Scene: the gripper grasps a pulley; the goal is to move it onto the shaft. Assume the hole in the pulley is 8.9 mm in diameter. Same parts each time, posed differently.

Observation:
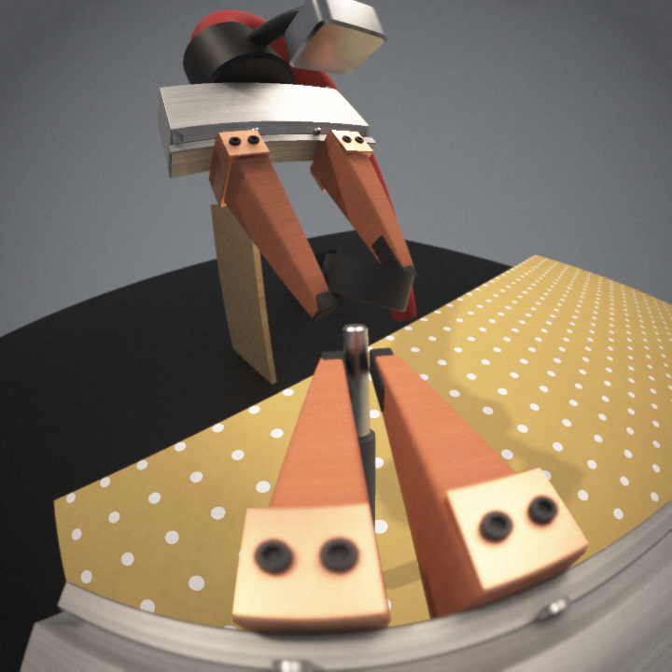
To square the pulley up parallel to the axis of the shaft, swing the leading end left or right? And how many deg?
Right, 16°
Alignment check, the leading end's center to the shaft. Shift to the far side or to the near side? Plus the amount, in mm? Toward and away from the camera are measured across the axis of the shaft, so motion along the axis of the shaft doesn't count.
Near side, 17.8 mm

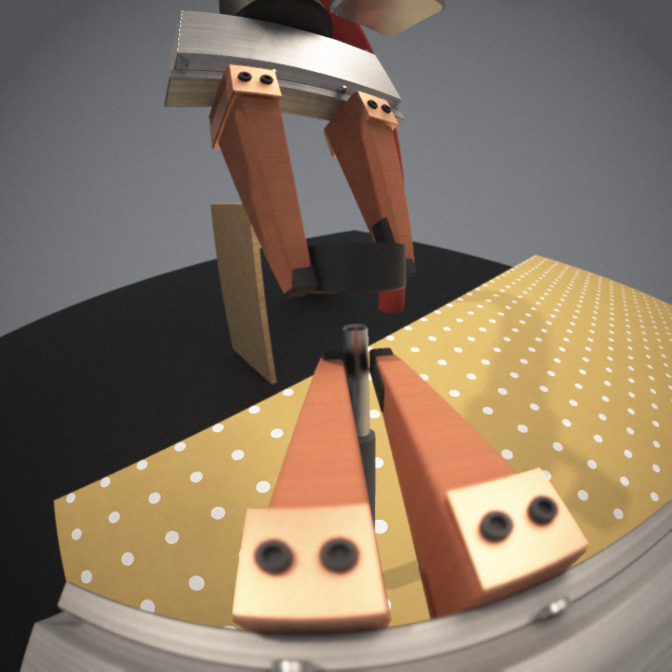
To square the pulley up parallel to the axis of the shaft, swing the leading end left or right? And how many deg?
Right, 1°
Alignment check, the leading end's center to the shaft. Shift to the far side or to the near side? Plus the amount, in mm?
Near side, 1.6 mm

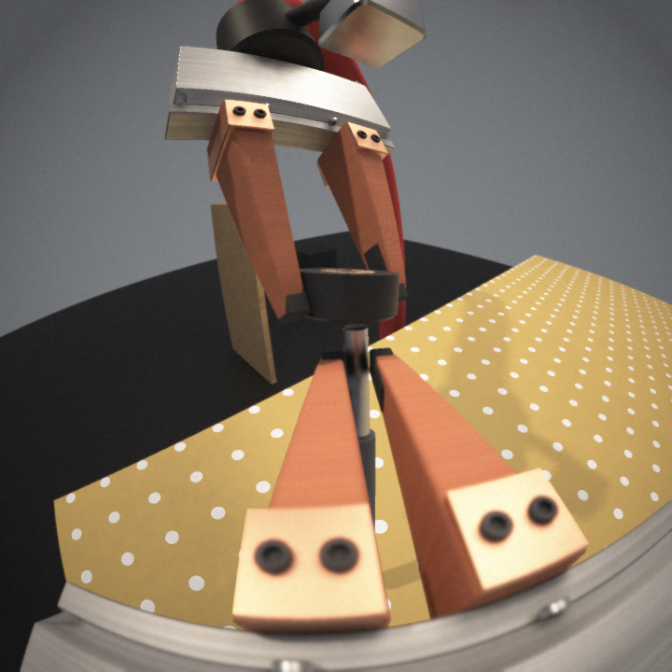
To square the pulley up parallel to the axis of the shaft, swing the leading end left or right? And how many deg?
Right, 5°
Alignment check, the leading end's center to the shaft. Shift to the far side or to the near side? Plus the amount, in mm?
Near side, 3.9 mm

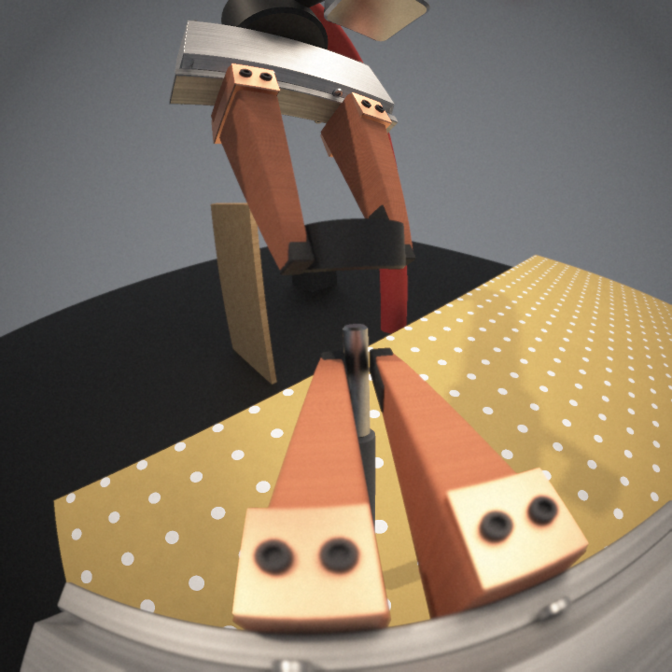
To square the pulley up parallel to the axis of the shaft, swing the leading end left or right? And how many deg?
0°
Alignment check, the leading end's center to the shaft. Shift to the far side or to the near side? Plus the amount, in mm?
0.0 mm

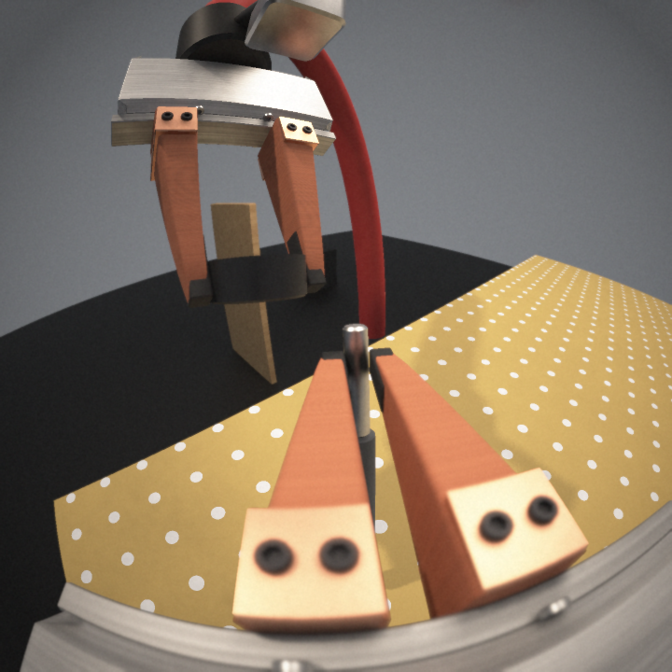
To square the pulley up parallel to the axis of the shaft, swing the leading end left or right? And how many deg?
Right, 1°
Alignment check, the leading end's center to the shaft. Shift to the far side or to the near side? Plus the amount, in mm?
Near side, 8.9 mm

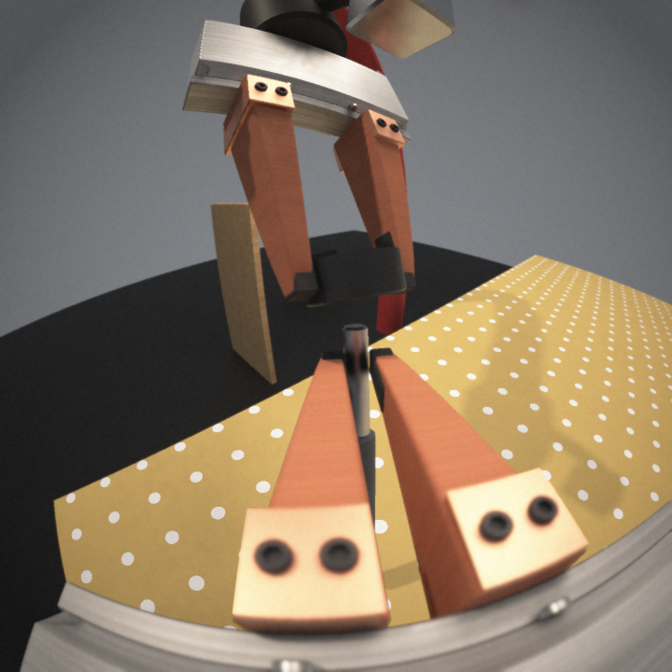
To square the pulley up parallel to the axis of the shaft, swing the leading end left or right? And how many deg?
Left, 8°
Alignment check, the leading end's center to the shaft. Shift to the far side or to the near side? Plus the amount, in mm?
Near side, 4.0 mm

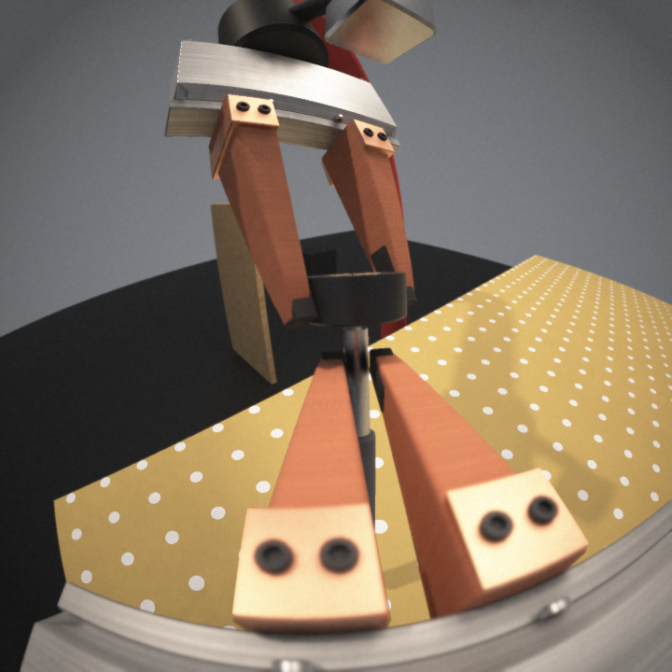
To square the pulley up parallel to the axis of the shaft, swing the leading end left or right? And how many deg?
0°
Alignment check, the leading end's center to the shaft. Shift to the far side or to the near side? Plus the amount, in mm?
0.0 mm

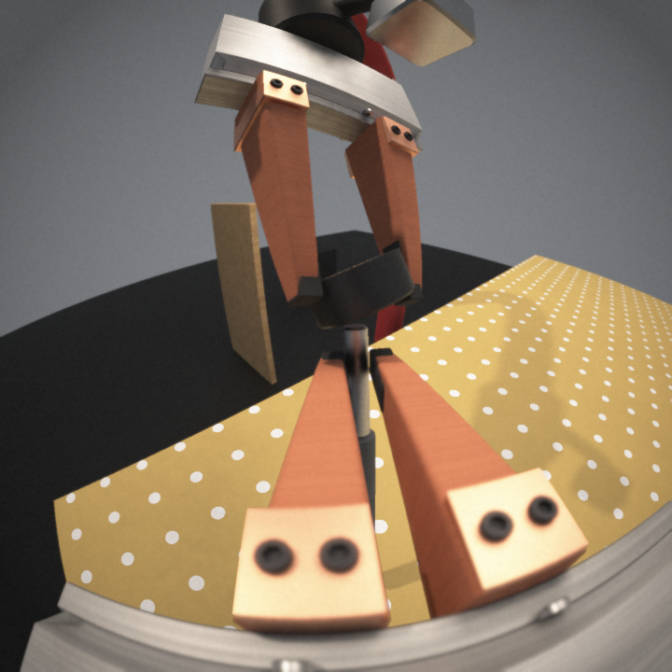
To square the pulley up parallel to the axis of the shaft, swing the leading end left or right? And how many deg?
Left, 21°
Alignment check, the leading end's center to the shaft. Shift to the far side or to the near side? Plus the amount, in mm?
Near side, 1.0 mm
